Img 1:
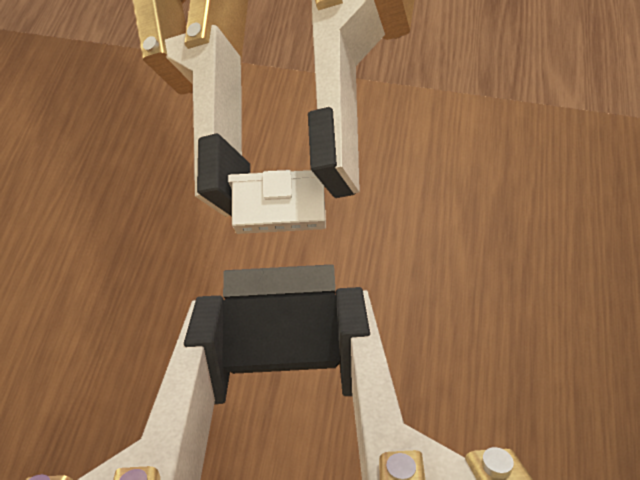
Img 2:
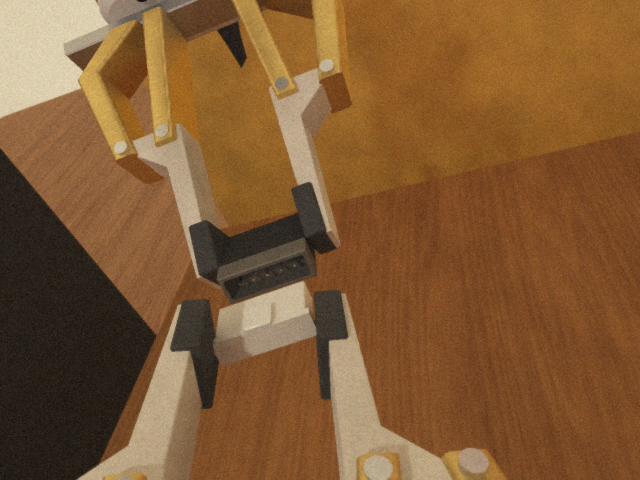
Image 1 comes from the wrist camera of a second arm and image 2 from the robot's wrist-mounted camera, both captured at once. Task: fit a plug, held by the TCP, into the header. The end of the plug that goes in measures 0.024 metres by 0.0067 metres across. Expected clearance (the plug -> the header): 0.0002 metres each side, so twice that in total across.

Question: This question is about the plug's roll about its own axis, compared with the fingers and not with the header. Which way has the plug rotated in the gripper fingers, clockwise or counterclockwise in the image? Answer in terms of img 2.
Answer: Counterclockwise
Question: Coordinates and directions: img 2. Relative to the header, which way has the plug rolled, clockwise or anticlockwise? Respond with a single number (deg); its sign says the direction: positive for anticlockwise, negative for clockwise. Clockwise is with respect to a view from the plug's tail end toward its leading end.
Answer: 0.0
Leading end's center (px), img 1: [279, 227]
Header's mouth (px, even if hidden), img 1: [280, 271]
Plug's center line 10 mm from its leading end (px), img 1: [278, 192]
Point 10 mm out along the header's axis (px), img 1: [279, 234]
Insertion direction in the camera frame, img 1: [0.05, 0.95, -0.32]
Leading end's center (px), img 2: [265, 304]
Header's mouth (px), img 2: [267, 278]
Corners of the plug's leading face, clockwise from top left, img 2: [218, 308], [303, 280], [312, 299], [229, 327]
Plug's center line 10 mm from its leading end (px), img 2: [264, 328]
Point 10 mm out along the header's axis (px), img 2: [266, 299]
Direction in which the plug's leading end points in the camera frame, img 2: [-0.07, -0.50, 0.86]
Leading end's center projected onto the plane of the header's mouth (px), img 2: [266, 278]
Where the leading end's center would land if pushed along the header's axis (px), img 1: [281, 272]
